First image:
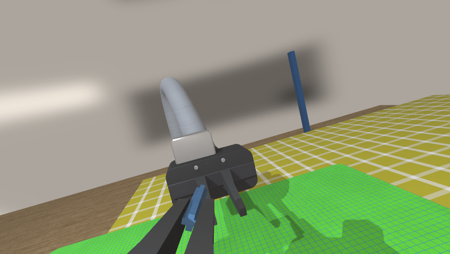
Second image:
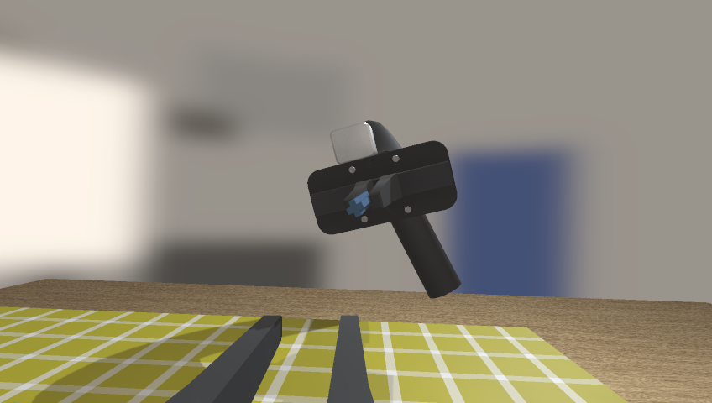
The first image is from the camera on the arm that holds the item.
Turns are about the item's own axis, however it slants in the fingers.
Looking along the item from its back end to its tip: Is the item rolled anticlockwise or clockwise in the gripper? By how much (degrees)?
12.6 degrees clockwise
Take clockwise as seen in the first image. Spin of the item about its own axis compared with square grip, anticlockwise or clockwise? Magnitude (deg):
12.6 degrees clockwise
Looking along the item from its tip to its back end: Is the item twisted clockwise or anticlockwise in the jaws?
anticlockwise
